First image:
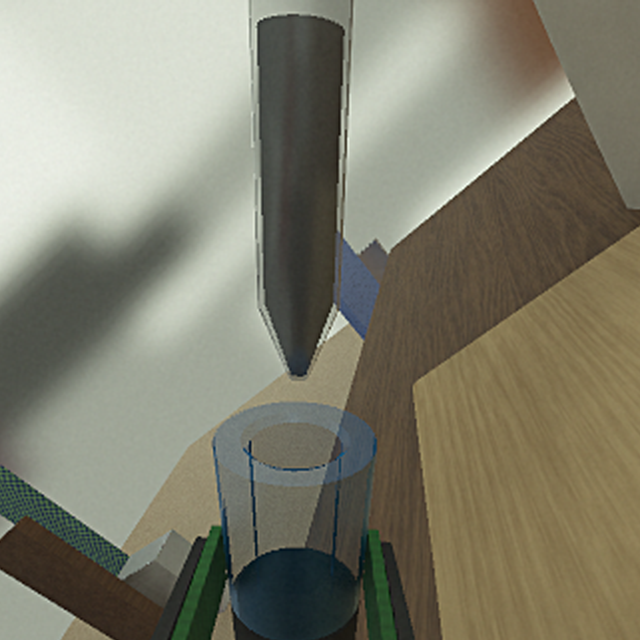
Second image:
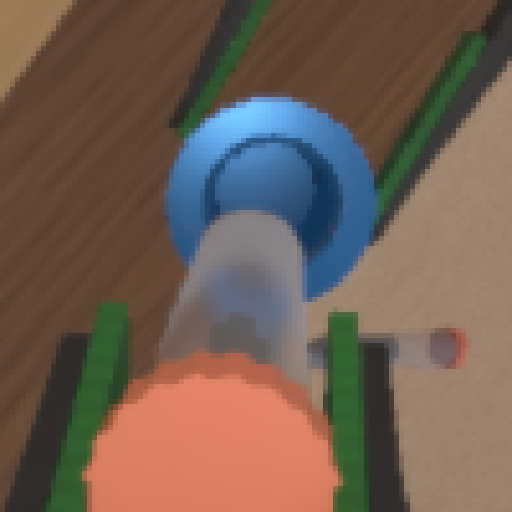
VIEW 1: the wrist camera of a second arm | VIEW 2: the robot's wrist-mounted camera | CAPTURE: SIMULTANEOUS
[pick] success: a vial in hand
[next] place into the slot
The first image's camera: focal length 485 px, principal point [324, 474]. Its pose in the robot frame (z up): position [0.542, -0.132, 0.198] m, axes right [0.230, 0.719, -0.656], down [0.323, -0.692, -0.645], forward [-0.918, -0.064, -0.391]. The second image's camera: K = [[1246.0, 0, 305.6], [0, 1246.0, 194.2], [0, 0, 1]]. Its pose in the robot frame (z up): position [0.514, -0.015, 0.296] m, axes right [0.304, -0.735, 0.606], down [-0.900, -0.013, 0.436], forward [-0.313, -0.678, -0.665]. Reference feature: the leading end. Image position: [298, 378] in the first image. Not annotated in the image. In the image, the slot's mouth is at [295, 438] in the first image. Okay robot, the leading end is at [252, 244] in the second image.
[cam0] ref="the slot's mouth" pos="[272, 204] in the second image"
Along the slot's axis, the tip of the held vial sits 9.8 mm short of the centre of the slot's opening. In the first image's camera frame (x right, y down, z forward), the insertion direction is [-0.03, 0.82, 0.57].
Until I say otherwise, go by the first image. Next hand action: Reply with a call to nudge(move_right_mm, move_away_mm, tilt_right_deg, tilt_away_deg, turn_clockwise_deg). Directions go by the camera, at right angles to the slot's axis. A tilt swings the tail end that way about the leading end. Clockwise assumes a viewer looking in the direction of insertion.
nudge(-0.5, -5.7, 0, -6, 0)
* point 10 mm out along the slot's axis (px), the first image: [295, 390]
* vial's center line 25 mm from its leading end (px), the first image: [299, 231]
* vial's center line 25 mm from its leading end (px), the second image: [245, 284]
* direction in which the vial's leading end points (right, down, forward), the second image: [-0.01, -0.16, 0.99]
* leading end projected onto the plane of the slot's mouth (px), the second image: [250, 237]
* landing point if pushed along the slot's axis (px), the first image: [298, 423]
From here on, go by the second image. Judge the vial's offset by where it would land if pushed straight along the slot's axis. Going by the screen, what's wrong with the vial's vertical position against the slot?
It's low
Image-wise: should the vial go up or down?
Up
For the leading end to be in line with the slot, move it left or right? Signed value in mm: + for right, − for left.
3
